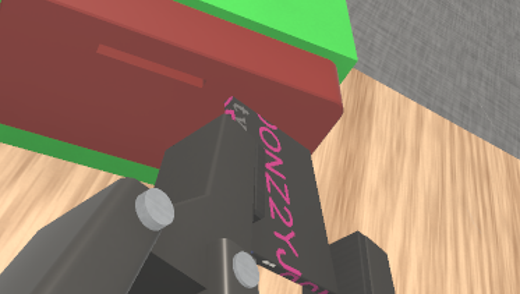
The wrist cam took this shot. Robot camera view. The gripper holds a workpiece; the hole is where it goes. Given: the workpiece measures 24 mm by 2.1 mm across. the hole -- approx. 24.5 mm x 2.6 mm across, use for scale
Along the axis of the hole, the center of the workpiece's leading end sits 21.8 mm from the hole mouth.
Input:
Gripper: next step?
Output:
Tilt the workpiece's tail end 5.6° to the left and 4.9° nearer to the camera, pivoting on its leading end. Roll it 24.3° anticlockwise, as seen from its tail end. Move the workpiece 24 mm to the left and 5 mm further from the camera. Then guide it straight in.
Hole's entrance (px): x=152, y=66
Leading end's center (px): x=269, y=126
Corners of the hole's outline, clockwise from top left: x=99, y=43, x=206, y=80, x=202, y=88, x=96, y=52
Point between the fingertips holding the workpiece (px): x=284, y=207
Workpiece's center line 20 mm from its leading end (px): x=282, y=214
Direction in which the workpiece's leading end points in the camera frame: [-0.13, -0.74, 0.66]
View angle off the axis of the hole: 40.4°
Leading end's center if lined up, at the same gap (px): x=141, y=138
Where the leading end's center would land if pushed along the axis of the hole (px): x=266, y=55
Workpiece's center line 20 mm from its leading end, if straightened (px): x=272, y=208
